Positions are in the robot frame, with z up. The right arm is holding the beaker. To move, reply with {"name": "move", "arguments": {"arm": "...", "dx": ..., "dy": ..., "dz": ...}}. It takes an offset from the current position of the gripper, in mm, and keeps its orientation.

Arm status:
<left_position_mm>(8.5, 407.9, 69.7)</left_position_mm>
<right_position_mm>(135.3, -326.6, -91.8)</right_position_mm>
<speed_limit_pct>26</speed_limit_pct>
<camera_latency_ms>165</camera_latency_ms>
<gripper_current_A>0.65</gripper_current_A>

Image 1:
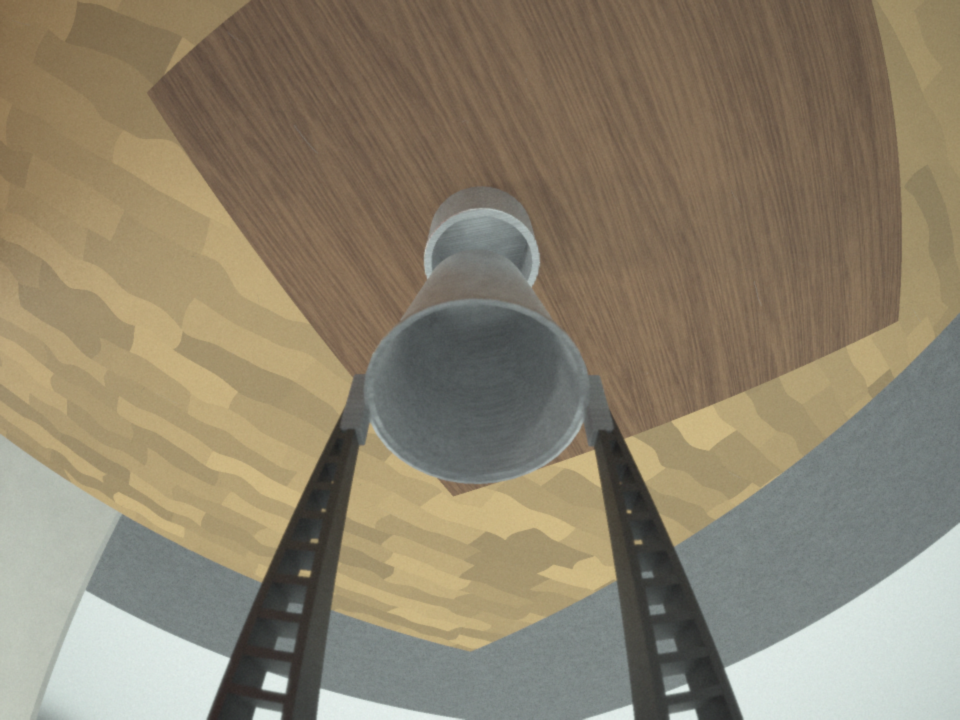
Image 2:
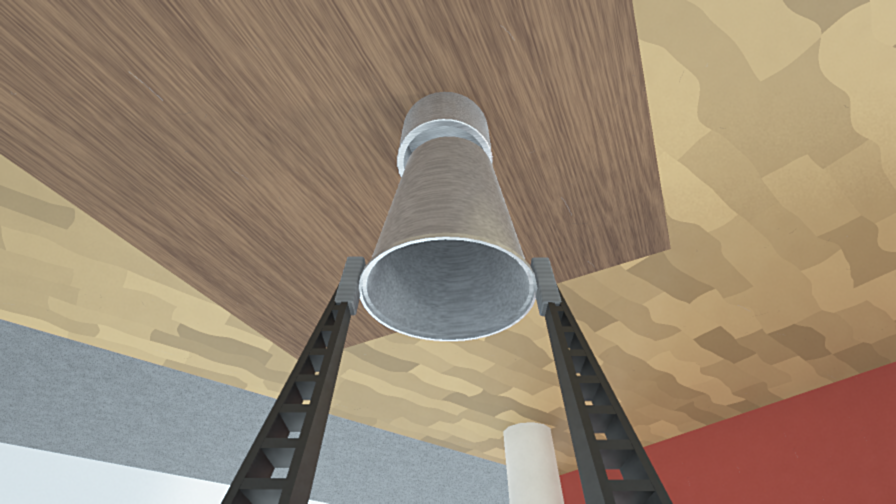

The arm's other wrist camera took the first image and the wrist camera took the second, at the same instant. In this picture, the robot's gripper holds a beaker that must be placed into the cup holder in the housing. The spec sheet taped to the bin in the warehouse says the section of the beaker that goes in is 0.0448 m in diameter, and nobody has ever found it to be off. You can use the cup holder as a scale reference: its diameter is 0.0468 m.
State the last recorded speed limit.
26%
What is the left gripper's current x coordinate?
8.5
